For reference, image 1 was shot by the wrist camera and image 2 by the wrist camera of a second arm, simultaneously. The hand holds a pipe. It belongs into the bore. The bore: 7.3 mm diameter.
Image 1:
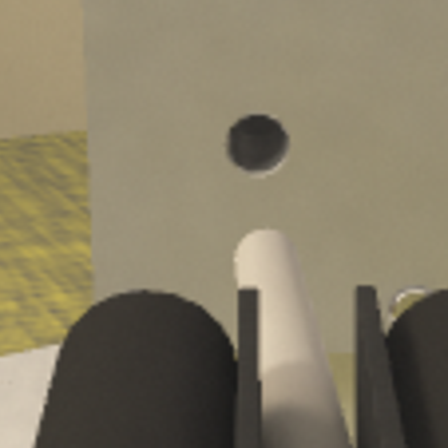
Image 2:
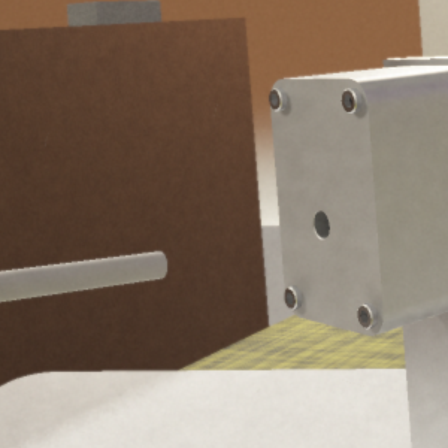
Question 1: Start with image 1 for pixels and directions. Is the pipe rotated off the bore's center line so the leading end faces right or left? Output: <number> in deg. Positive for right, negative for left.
-2
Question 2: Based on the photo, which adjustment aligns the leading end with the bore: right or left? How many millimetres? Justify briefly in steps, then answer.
Leading end at (266, 260), bore at (257, 144)
Gap along the axis ≈ 44.5 mm
Pushed straight in, it lands at (263, 150)
Its miss has a component of 5.8 px right
Scale that way ≈ 8.32 px/mm
Offset = 5.8 / 8.32 = 0.7 mm
Answer: Left, 0.7 mm
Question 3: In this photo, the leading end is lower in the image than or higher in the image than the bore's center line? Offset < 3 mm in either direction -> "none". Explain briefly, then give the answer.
Leading end at (266, 260), bore at (257, 144)
Gap along the axis ≈ 44.5 mm
Pushed straight in, it lands at (263, 150)
Its miss has a component of 6.3 px down in the image
Scale that way ≈ 8.08 px/mm
Offset = 6.3 / 8.08 = 0.8 mm
Answer: none
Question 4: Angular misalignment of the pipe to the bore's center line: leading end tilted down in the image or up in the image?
Down
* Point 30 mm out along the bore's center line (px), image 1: (258, 212)
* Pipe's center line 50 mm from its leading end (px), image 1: (295, 400)
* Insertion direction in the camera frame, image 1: [-0.02, -0.28, 0.96]
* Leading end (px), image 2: (160, 264)
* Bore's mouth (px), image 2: (321, 225)
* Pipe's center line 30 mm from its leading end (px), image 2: (27, 283)
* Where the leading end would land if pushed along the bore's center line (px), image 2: (322, 228)
